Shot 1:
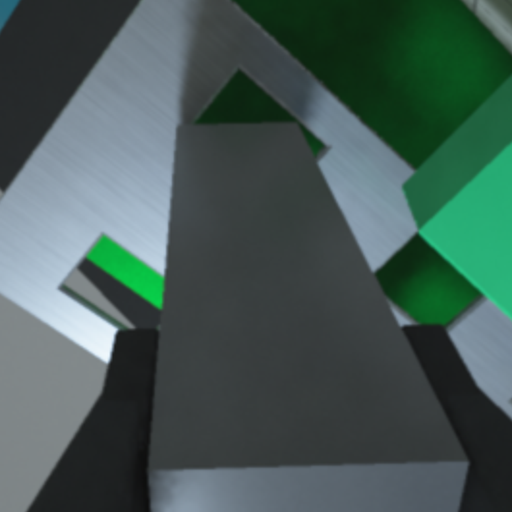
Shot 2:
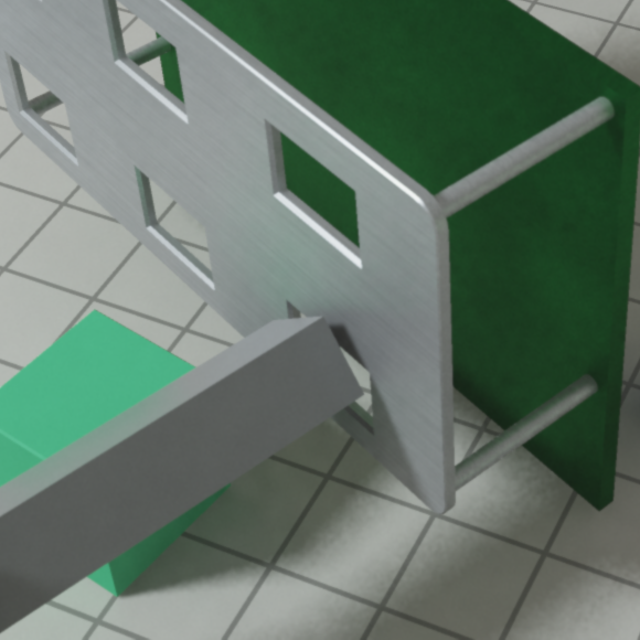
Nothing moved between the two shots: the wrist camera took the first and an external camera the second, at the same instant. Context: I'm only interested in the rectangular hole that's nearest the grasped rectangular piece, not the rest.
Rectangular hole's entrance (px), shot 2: [330, 367]
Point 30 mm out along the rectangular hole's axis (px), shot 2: [225, 433]
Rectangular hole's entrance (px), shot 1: [256, 141]
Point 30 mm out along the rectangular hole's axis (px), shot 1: [265, 181]
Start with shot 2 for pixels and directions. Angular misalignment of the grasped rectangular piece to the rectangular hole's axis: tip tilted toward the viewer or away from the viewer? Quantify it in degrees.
1 degree toward
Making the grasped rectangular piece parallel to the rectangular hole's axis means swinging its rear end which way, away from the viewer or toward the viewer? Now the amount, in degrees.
1 degree toward
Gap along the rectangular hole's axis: 3 mm
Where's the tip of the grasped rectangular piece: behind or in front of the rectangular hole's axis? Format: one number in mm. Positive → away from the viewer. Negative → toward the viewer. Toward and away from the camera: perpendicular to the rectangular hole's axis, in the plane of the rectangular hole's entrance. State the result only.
-6
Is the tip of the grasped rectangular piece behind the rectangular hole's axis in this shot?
No
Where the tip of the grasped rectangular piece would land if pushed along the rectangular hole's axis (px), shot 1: [236, 160]
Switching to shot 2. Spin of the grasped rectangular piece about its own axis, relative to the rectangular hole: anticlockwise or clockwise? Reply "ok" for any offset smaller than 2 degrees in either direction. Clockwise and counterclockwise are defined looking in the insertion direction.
Anticlockwise
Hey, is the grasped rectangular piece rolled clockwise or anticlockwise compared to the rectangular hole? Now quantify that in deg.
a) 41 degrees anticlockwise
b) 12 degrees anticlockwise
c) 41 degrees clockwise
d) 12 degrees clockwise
a
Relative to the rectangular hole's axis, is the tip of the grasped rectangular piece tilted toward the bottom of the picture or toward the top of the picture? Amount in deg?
0 degrees
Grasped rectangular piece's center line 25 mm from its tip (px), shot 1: [242, 199]
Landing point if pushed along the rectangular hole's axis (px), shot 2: [329, 348]
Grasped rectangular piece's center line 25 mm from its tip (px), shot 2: [228, 412]
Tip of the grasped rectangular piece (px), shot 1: [236, 164]
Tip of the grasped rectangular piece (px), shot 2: [318, 356]
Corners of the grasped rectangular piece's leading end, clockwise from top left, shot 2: [273, 320], [323, 316], [364, 394], [313, 393]
